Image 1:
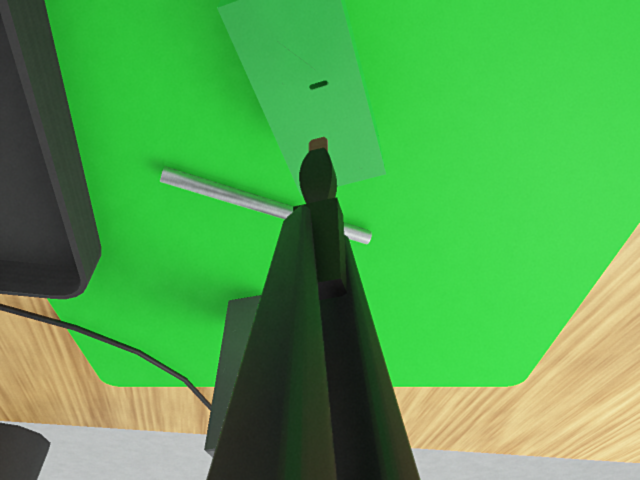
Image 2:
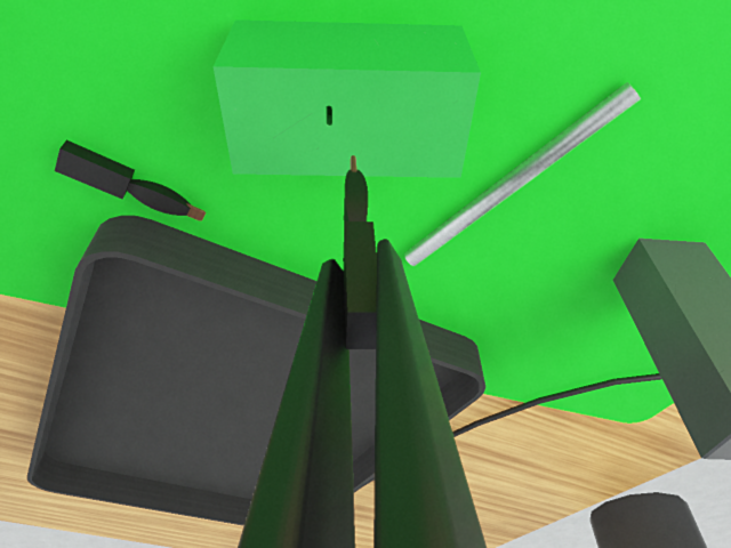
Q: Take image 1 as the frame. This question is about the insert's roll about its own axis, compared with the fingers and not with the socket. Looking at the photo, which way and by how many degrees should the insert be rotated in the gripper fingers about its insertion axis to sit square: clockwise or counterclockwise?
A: counterclockwise, 30°
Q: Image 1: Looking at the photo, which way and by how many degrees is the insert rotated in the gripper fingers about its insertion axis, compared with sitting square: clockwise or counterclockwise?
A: clockwise, 30°
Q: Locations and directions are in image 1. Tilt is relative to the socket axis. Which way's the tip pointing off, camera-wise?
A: Toward the camera.
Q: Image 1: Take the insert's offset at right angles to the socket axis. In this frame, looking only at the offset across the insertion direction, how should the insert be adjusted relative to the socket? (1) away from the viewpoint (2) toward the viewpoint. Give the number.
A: 2
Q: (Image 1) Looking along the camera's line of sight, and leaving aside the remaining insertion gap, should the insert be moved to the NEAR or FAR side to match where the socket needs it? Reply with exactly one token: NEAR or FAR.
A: NEAR
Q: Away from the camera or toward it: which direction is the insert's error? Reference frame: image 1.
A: Away from the camera.
